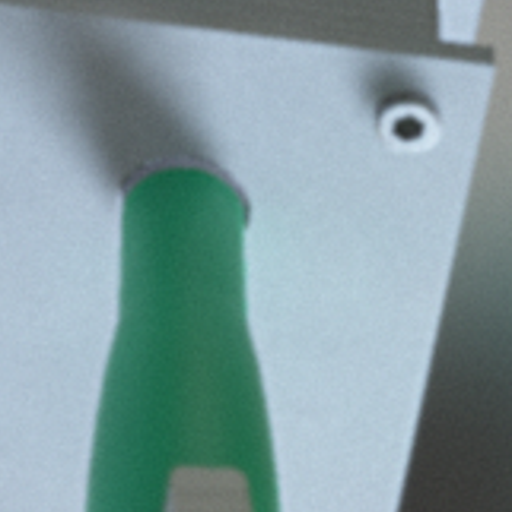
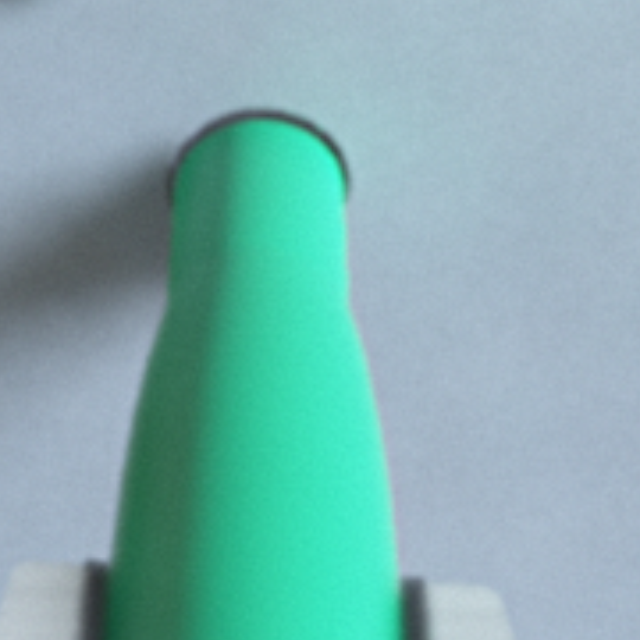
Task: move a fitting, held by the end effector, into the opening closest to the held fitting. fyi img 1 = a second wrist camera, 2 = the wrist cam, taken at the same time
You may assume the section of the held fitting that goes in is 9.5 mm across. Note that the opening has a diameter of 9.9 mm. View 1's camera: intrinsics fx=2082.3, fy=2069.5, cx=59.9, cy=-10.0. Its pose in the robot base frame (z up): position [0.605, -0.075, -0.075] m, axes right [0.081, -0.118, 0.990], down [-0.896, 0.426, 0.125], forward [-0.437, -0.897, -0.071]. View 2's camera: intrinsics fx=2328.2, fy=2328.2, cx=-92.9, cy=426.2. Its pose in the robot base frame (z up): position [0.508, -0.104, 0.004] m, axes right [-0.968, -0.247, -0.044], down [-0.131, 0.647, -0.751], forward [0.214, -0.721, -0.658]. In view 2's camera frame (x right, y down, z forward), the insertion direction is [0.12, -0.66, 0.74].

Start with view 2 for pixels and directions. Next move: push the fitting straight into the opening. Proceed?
Not yet. Tilt the fitting's back end 5° away from the camera, pivoting on its tip. Then guide it straight in.
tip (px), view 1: (182, 212)
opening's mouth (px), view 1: (183, 208)
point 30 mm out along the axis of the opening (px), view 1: (147, 490)
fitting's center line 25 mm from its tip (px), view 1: (182, 443)
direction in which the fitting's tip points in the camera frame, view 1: [0.05, -0.54, 0.84]
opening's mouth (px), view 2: (257, 184)
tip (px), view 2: (258, 190)
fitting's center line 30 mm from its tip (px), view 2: (252, 517)
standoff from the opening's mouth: 0.5 mm
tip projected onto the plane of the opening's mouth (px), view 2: (258, 185)
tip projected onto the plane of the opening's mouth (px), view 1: (182, 208)
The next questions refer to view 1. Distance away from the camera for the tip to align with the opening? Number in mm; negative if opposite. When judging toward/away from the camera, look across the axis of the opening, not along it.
0.0
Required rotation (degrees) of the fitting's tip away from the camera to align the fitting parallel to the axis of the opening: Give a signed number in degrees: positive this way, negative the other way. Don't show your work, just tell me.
0
